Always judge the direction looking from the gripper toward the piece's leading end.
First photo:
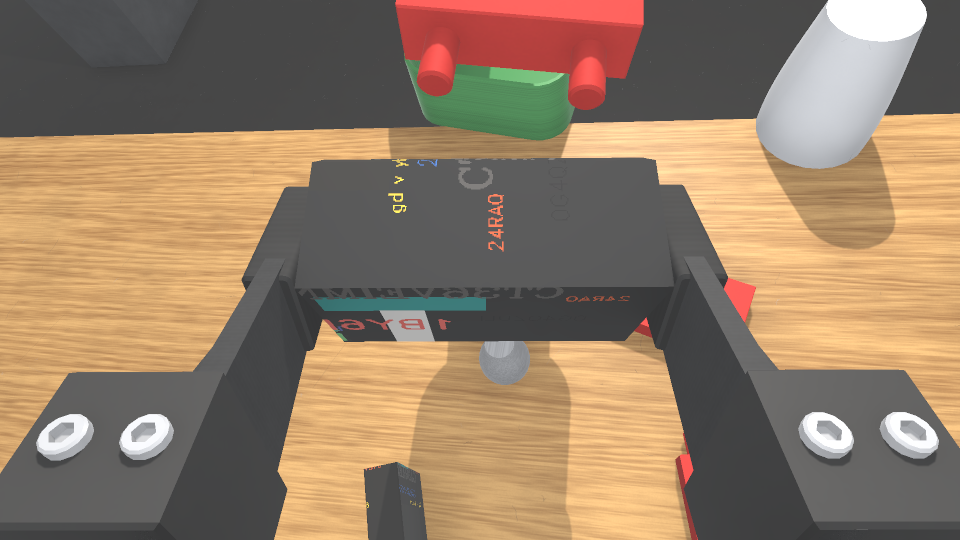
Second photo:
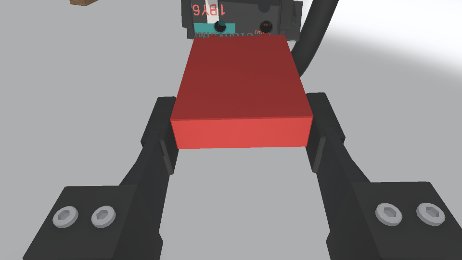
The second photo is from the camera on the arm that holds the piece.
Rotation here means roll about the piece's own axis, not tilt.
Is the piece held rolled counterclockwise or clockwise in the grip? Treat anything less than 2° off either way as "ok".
ok
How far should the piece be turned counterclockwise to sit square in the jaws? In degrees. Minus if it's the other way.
0.0
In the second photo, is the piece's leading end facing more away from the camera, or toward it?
Away
